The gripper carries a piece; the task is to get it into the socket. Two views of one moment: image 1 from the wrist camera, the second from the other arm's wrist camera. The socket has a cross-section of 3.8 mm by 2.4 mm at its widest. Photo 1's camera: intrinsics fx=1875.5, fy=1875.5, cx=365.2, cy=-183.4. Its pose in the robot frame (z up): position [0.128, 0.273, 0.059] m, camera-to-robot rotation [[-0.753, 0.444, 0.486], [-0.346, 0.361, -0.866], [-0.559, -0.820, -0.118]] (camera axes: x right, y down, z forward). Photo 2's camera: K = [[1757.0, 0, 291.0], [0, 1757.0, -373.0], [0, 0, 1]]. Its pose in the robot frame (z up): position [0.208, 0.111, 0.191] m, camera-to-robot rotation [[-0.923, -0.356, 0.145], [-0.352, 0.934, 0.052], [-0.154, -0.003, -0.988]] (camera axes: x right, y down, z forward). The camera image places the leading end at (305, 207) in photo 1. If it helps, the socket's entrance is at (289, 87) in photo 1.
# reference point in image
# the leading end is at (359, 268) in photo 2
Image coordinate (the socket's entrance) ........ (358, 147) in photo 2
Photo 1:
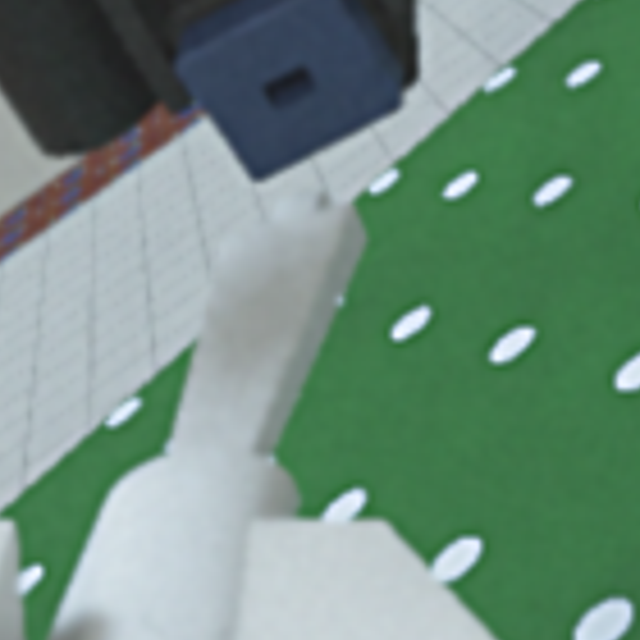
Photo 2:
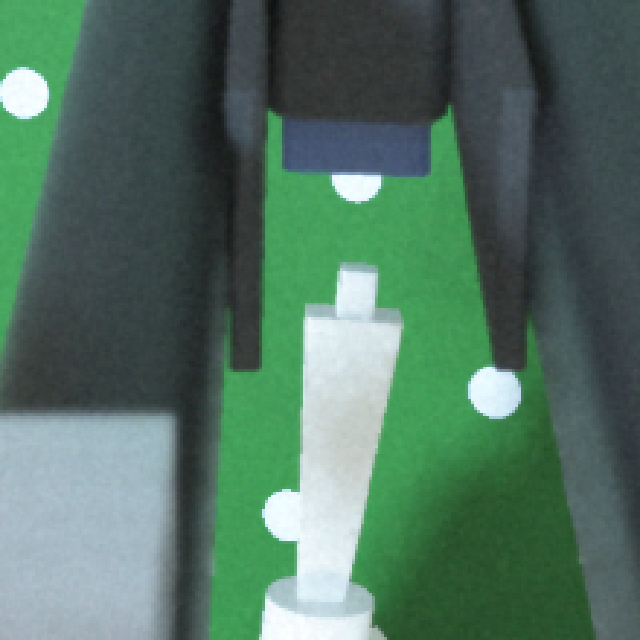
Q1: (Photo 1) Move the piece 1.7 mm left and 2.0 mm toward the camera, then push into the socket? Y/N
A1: No. Tilt the piece's rear end 8 deg right and 2 deg away from the camera, pivoting on its leading end. Roll it 10 deg counterclockwise, as seen from its rear end. Then make that move, and guide it straight in.
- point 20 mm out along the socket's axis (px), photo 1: (279, 231)
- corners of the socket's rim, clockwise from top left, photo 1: (259, 86), (303, 63), (320, 88), (276, 112)
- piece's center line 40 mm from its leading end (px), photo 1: (165, 608)
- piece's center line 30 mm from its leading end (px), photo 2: (323, 571)
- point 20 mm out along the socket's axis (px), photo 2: (354, 347)
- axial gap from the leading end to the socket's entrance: 13.4 mm
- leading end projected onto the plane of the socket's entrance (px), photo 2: (361, 135)
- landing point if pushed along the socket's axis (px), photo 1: (310, 113)
